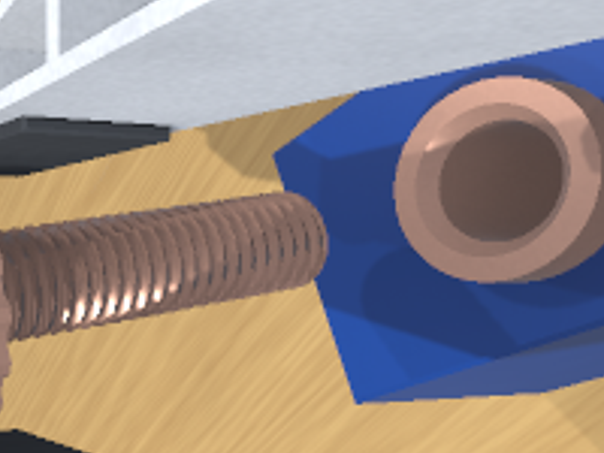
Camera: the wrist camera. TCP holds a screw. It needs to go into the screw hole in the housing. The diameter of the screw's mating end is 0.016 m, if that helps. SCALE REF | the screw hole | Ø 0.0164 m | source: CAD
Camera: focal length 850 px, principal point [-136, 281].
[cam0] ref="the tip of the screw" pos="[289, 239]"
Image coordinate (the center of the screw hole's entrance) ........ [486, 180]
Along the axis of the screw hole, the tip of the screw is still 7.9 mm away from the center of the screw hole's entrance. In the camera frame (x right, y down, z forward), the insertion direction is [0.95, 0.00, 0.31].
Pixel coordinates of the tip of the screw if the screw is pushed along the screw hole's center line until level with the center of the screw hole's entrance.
[327, 240]
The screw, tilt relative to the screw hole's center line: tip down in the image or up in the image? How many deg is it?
up, 8 deg
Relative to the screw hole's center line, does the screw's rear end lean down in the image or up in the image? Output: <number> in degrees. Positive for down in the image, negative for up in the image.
+8
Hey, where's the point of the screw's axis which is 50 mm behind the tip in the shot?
[11, 285]
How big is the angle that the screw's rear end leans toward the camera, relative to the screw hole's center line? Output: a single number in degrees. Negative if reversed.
+1
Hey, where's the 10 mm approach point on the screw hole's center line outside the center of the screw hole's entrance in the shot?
[430, 177]
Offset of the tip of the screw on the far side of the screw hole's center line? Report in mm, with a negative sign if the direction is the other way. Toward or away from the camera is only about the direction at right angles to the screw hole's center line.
+24.5
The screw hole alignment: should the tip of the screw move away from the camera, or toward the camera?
toward
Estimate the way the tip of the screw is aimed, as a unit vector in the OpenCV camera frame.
[0.94, -0.14, 0.32]
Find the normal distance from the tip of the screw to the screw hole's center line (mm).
26.3 mm
